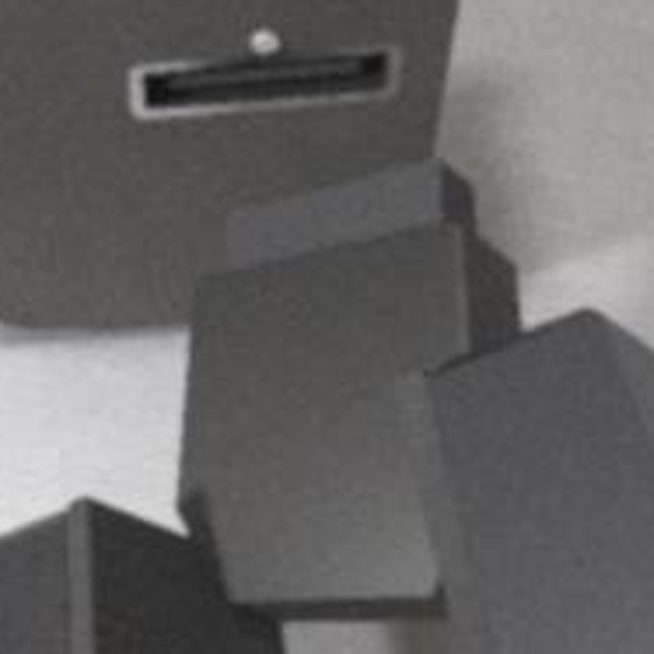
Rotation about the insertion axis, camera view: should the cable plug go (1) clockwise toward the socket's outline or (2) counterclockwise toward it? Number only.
1

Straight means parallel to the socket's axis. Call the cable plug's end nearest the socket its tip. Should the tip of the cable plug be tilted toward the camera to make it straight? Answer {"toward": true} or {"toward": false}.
{"toward": false}

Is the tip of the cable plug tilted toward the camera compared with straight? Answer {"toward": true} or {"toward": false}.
{"toward": true}

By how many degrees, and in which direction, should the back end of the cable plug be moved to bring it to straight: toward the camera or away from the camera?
3°, toward the camera

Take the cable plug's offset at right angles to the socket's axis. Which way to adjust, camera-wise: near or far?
Near.

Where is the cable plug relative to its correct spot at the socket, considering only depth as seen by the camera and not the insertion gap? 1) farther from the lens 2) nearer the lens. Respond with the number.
1

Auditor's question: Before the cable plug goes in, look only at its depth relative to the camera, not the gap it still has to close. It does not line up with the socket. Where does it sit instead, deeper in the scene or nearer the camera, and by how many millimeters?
Deeper in the scene, 6.1 mm

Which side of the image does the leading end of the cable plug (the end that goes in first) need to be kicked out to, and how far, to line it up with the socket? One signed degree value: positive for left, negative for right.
11°

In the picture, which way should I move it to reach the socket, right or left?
left

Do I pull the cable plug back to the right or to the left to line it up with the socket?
left
